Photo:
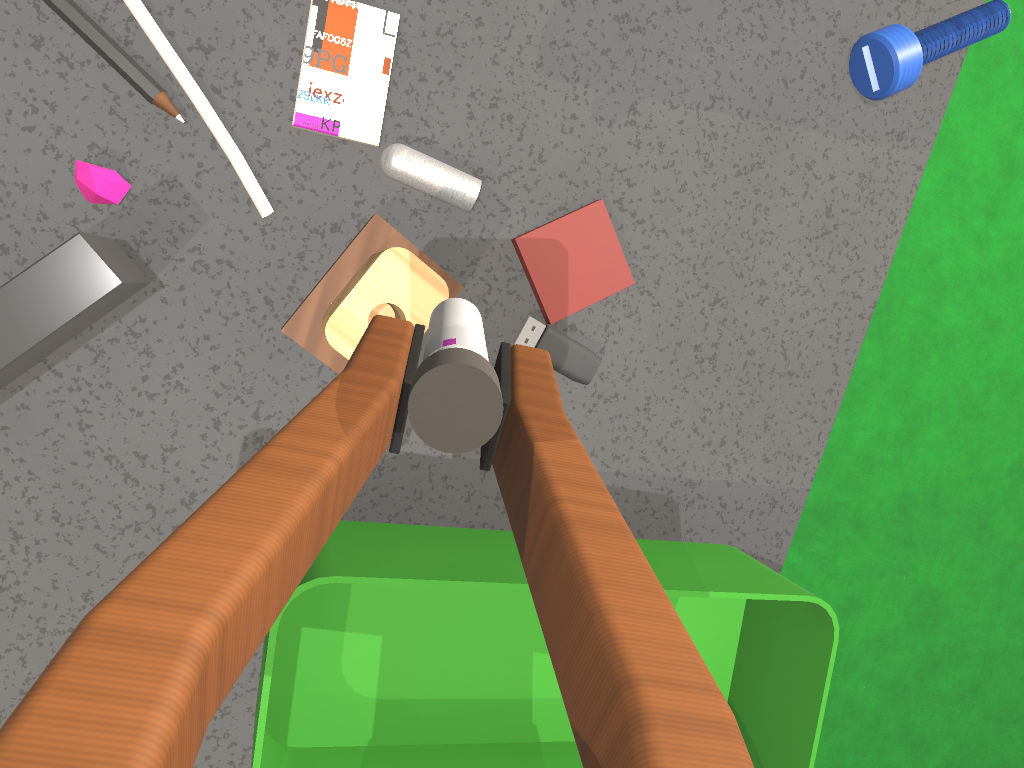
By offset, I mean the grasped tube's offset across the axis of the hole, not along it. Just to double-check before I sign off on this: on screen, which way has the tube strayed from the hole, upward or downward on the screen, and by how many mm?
Upward, 4 mm
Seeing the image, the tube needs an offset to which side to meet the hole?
The left
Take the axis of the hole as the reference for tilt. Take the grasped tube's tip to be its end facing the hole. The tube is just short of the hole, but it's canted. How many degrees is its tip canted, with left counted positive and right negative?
-12°
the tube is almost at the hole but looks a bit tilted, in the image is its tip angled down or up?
its tip is angled up.
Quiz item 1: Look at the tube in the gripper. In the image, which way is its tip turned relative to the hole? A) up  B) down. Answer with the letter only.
A
